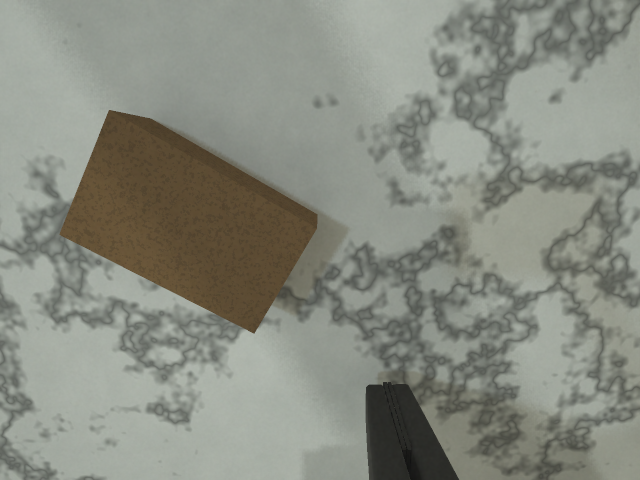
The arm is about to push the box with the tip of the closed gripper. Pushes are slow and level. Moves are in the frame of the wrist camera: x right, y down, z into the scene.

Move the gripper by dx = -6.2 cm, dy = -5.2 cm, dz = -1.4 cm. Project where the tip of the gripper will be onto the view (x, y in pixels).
(213, 263)

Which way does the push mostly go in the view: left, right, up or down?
left

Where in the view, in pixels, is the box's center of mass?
(201, 223)

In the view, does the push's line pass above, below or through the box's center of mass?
Below it

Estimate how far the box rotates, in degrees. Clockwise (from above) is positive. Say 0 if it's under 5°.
17

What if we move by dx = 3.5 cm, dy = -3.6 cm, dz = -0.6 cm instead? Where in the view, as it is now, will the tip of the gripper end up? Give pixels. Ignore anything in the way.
(485, 306)

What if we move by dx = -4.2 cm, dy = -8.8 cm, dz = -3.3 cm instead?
(261, 142)

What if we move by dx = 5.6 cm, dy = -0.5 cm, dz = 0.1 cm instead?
(531, 384)

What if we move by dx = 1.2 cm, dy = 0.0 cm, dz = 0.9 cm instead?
(412, 387)
